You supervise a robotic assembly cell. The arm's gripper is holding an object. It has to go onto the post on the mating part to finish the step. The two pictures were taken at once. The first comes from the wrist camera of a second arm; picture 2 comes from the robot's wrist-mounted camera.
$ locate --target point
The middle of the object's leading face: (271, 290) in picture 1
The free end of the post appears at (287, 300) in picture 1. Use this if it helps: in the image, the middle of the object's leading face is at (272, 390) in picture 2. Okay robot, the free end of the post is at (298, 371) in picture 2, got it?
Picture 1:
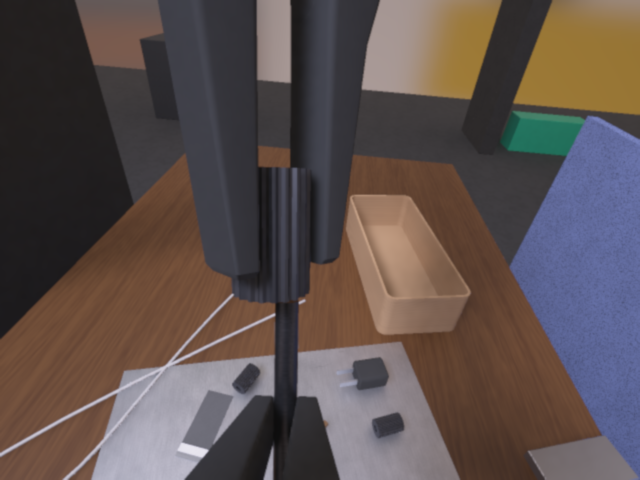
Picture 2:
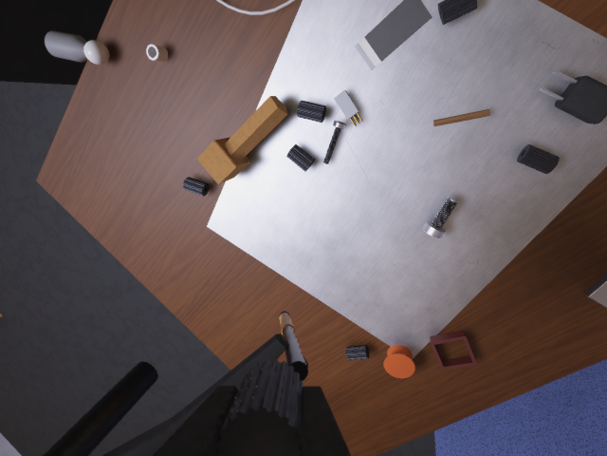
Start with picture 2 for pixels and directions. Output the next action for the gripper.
Swing the object's tail end 6° right and 5° towards the camera, pivoting on its leading end. Shift the object 6.8 mm right and 2.5 mm towards the camera. Then push it straight on.

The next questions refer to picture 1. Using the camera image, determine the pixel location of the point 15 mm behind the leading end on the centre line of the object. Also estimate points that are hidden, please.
(271, 213)

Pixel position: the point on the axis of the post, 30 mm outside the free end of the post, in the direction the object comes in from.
(288, 160)

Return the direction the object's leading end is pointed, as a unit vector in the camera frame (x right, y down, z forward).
[-0.02, 0.99, 0.15]

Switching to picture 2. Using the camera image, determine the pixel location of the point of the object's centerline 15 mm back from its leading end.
(264, 424)

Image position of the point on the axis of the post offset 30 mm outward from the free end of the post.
(311, 422)

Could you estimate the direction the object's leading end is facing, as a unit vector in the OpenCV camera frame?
[0.01, 0.04, 1.00]

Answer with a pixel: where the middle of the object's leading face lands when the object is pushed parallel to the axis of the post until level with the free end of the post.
(272, 386)

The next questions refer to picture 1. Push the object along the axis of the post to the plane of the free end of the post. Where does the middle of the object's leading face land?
(271, 307)
